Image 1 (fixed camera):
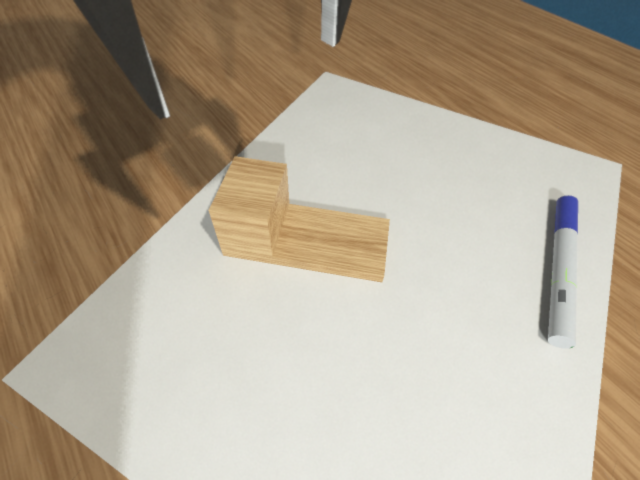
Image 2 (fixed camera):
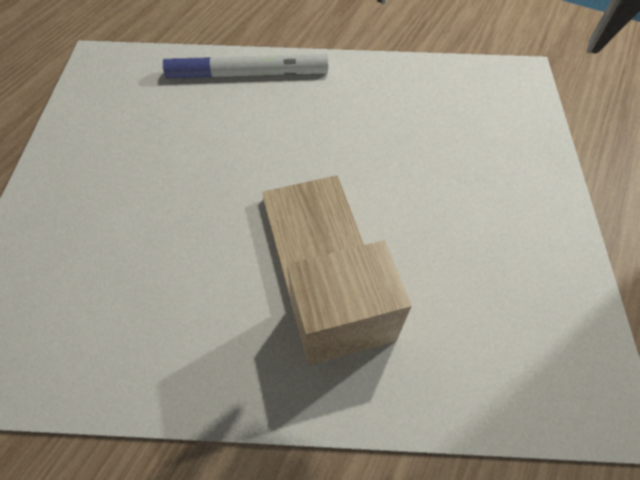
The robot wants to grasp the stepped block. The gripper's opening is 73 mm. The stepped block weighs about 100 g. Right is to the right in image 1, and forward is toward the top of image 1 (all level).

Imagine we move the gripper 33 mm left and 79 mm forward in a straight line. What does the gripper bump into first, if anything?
Nothing
